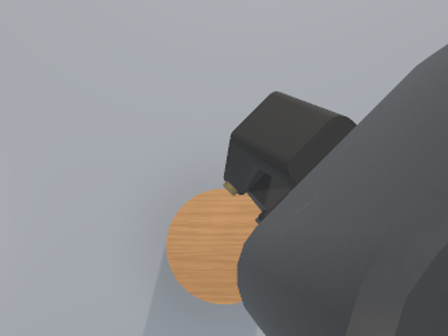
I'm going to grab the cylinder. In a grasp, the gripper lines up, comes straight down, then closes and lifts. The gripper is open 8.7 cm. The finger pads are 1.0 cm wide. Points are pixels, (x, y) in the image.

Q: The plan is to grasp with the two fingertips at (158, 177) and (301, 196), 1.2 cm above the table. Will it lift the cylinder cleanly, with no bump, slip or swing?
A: No.
